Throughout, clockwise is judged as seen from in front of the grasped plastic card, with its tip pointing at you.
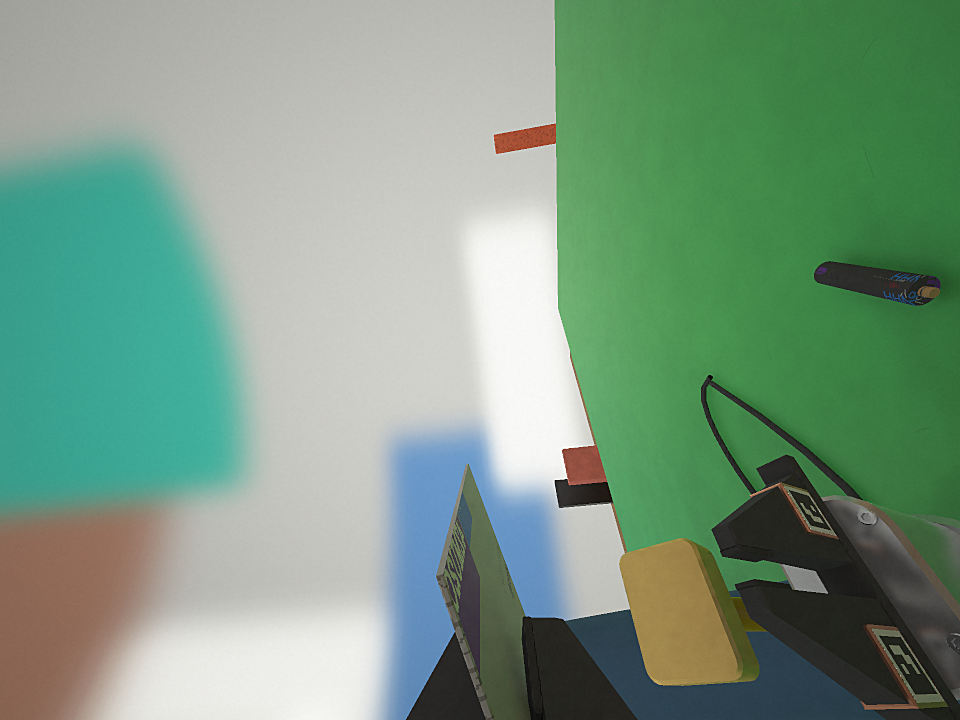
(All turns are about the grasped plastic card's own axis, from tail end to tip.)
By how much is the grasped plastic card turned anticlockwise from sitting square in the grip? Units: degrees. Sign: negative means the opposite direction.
-21.3
